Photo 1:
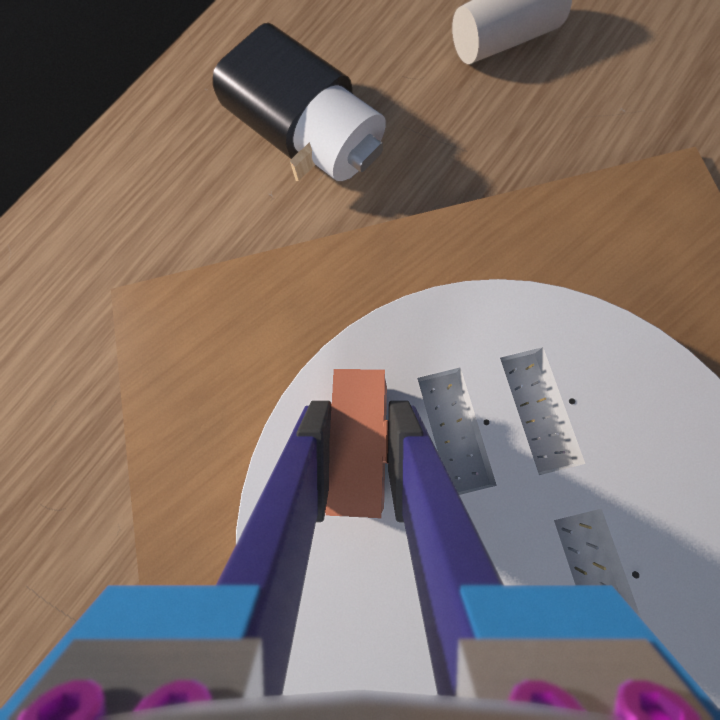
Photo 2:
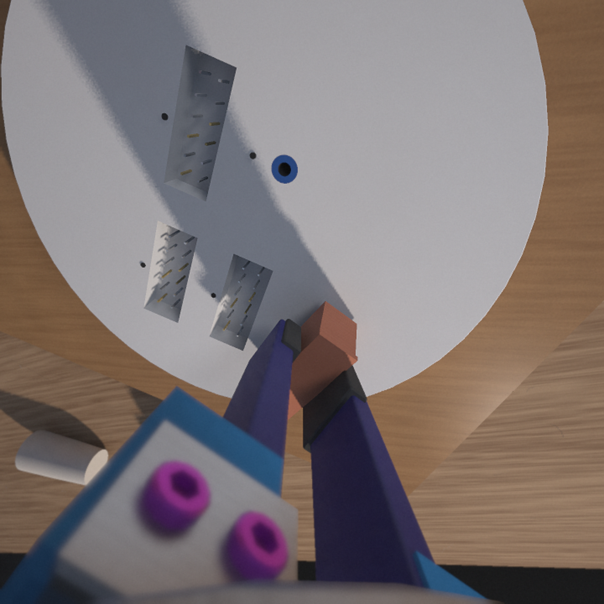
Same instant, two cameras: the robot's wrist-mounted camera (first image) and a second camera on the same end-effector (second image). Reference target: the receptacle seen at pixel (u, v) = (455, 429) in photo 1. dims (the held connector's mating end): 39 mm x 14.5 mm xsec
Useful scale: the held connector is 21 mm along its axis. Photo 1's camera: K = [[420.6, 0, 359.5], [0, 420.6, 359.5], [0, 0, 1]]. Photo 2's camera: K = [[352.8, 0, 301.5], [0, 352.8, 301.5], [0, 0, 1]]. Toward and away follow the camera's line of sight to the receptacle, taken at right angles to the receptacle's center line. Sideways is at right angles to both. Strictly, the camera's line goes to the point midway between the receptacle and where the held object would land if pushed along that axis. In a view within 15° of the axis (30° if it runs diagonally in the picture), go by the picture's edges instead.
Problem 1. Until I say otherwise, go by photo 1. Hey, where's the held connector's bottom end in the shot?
(363, 444)
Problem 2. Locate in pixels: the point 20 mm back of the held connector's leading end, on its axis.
(356, 440)
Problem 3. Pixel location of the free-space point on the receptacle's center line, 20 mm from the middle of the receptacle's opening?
(467, 424)
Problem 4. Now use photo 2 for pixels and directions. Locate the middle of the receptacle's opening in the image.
(238, 306)
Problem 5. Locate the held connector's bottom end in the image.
(309, 343)
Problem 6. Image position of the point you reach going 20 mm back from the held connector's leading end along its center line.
(300, 380)
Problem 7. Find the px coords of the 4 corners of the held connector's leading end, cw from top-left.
(325, 300), (357, 323), (295, 380), (266, 362)
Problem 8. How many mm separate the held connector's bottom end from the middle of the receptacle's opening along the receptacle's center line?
1.0 mm
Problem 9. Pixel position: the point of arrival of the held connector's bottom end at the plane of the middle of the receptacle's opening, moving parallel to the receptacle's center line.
(309, 342)
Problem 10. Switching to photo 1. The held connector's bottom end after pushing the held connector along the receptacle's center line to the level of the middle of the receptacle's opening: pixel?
(363, 444)
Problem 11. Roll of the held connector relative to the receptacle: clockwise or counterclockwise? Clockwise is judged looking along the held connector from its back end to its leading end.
Clockwise
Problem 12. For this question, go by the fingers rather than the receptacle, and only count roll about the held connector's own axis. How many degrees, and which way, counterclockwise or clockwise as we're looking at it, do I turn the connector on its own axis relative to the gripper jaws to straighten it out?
2 degrees counterclockwise
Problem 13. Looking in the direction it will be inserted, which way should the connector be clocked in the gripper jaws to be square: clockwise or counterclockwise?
Counterclockwise
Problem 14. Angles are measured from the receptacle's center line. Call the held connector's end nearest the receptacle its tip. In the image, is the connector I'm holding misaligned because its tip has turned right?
Yes
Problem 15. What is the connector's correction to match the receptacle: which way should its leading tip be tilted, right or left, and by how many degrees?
Left, 3 degrees
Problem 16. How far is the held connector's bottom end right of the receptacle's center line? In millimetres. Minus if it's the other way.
-30.3
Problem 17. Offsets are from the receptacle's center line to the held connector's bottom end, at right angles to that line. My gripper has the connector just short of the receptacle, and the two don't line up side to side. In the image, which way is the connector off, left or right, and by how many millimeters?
Left, 30.3 mm
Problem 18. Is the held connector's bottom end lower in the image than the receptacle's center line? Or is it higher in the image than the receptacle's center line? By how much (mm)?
Lower, 4.6 mm
